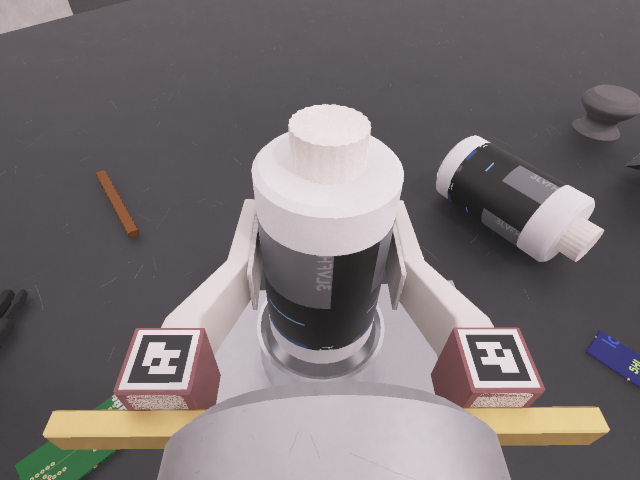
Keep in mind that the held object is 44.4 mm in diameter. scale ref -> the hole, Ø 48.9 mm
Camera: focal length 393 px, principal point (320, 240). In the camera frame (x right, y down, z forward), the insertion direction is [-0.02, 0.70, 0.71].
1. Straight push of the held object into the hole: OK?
Yes. It's lined up and straight, so push it straight in.
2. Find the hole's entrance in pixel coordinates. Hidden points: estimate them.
(320, 321)
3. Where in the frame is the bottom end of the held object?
(321, 318)
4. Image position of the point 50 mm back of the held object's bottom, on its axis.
(324, 238)
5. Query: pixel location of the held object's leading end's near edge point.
(319, 361)
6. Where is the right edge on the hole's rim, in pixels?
(376, 324)
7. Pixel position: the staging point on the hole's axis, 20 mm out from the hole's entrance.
(322, 294)
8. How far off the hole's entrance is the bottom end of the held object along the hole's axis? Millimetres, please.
2.7 mm
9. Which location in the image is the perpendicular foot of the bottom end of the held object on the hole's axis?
(321, 318)
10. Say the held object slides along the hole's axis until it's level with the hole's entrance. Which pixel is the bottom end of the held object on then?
(320, 321)
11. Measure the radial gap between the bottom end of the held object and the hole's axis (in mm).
0.0 mm
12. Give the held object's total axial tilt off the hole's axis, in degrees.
0°
